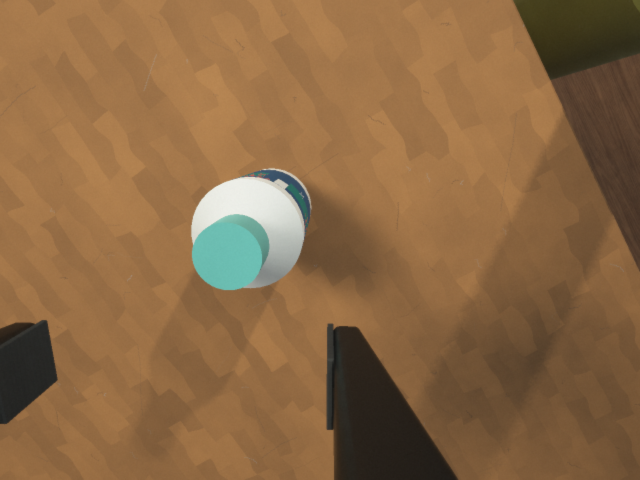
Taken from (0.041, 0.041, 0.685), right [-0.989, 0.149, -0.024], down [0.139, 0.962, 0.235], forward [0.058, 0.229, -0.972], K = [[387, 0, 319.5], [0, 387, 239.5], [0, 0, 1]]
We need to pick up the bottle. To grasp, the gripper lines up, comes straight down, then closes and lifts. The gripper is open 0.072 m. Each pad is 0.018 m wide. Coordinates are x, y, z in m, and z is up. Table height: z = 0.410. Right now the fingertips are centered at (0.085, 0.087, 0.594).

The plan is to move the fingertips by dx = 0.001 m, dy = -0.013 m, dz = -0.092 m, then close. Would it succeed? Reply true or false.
true

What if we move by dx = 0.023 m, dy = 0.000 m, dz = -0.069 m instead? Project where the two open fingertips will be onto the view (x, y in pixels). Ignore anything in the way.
(112, 276) and (276, 277)

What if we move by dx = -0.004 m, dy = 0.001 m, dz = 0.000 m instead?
(70, 352) and (344, 356)

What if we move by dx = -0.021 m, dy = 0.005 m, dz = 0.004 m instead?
(126, 367) and (411, 371)

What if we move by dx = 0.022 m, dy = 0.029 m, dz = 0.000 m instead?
(10, 450) and (263, 455)
